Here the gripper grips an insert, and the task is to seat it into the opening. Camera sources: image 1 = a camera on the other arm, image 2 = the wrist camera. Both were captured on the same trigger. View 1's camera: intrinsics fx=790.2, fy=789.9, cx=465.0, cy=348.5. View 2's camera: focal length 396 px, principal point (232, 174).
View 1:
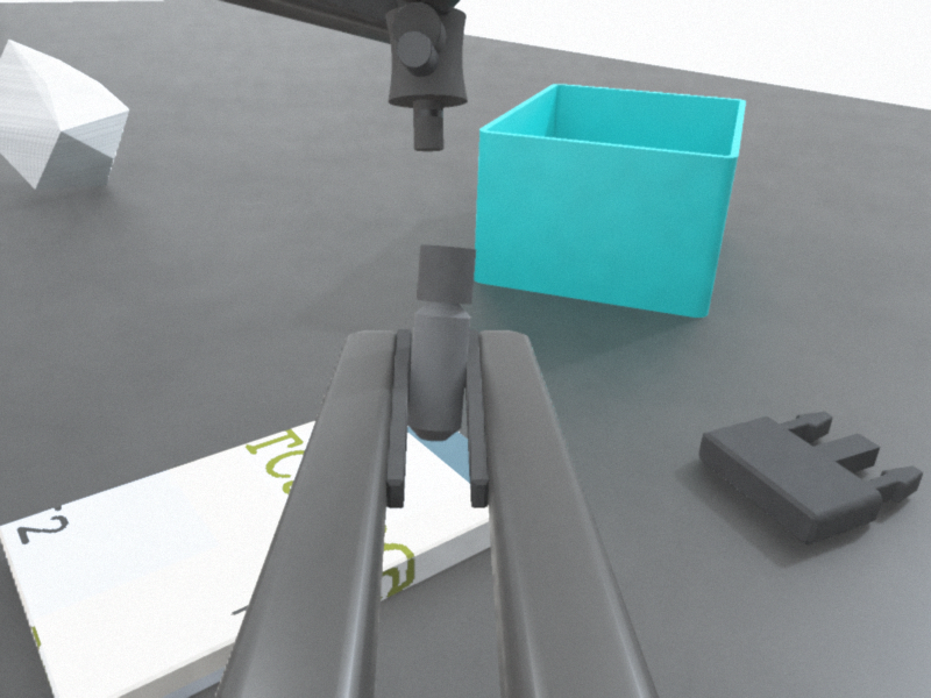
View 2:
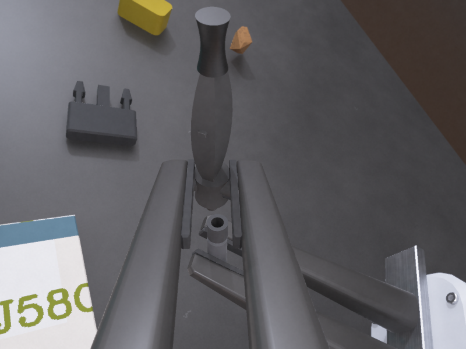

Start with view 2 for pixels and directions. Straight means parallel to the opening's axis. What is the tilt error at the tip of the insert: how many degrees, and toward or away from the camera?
6° away from the camera
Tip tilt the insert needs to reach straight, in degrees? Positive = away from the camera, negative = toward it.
-6°
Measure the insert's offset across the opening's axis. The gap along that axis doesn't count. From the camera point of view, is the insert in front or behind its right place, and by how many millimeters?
In front, 3.0 mm
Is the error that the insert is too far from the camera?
No
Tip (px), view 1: (428, 150)
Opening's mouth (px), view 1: (448, 247)
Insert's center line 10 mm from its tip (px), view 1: (427, 65)
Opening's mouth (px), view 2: (217, 222)
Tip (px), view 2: (211, 206)
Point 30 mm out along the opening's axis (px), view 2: (218, 153)
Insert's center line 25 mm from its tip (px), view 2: (212, 148)
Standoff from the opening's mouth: 11.6 mm
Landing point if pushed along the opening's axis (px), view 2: (212, 230)
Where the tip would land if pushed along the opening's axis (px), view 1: (421, 245)
